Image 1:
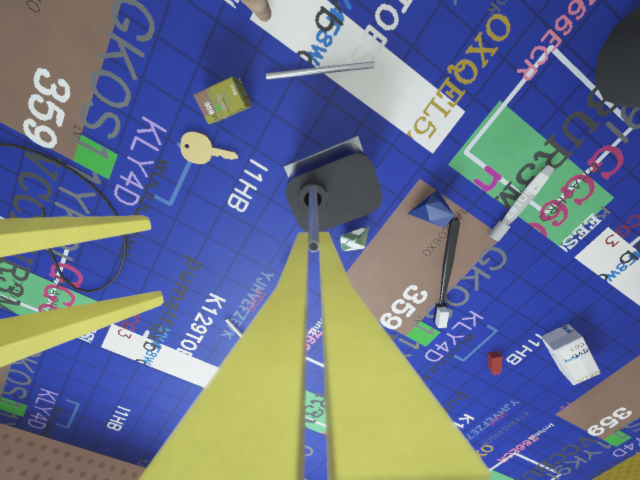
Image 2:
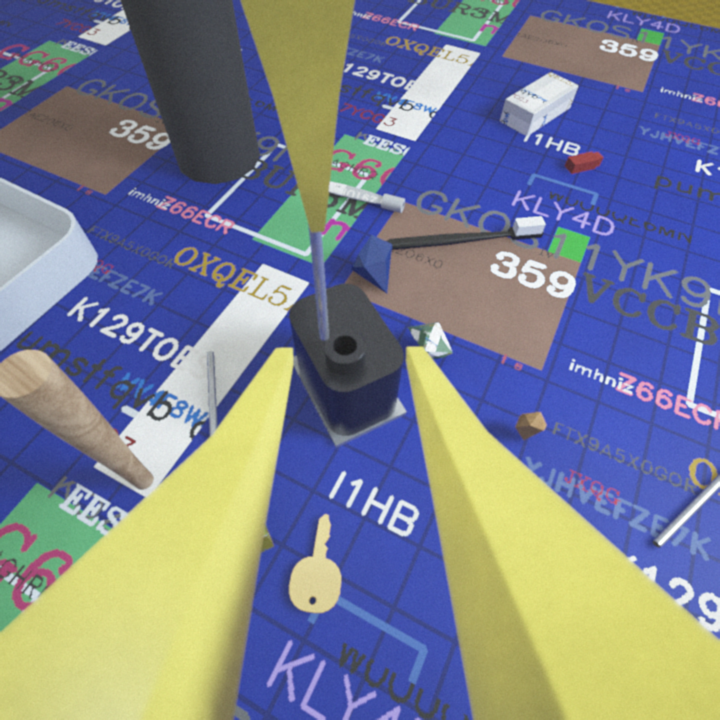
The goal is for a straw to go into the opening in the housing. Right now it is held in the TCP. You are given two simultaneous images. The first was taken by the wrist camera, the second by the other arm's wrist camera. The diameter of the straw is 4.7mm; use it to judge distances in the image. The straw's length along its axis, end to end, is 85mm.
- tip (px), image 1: [313, 188]
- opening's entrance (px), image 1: [312, 199]
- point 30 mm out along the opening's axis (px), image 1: [312, 214]
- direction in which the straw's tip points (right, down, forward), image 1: [-0.02, -0.43, 0.90]
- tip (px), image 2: [324, 336]
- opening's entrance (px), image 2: [345, 345]
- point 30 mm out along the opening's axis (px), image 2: [343, 308]
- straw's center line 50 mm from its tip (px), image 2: [318, 265]
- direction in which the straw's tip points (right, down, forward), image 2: [-0.01, 0.54, 0.84]
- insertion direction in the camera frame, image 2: [-0.01, 0.53, 0.85]
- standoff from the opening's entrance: 8.7 mm
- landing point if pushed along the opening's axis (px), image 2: [325, 346]
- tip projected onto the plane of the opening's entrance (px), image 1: [313, 185]

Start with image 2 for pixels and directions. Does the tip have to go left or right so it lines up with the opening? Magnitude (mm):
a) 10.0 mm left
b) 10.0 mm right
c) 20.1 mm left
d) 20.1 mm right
b

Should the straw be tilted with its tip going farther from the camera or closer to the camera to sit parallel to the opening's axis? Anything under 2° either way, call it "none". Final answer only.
none

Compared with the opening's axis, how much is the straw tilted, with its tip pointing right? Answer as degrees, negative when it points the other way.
-0.2

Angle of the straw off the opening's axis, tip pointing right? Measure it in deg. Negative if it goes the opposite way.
-0.2
